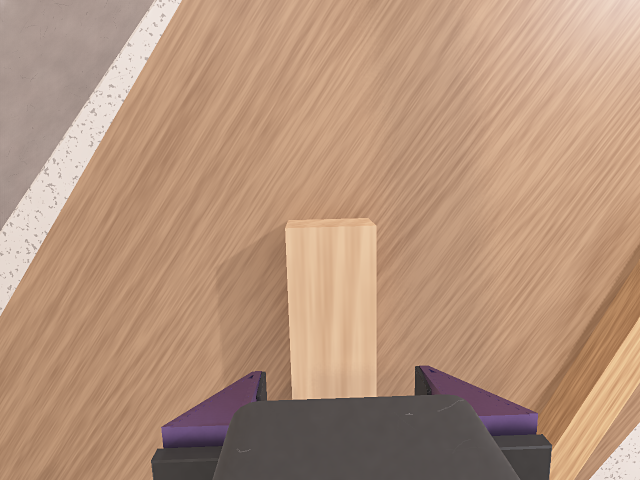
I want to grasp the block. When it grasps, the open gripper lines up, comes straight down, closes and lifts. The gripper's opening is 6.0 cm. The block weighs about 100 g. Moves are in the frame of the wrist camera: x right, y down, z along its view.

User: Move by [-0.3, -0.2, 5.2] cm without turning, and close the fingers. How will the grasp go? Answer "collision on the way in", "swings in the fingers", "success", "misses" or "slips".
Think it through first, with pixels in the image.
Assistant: Open fingertips: [274, 350] and [387, 347]
Their height above the table: 2.6 cm
Way in: clear.
The fingers overlap it by 0.3 cm from their tips.
Width at the pads: 4.4 cm
Once gripped, the pads press on it head-on.
Weight: about 100 g
Center of mass: [332, 340], 0.0 cm horizontally from the middle of where it's gripped
The pads can hold that.
Answer: success

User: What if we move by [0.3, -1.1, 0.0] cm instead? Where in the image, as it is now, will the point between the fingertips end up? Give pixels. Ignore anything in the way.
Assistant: [347, 360]

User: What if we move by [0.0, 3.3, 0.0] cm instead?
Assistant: [340, 469]

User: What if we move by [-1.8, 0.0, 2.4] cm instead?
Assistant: [300, 369]

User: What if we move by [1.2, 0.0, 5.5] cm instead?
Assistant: [359, 351]
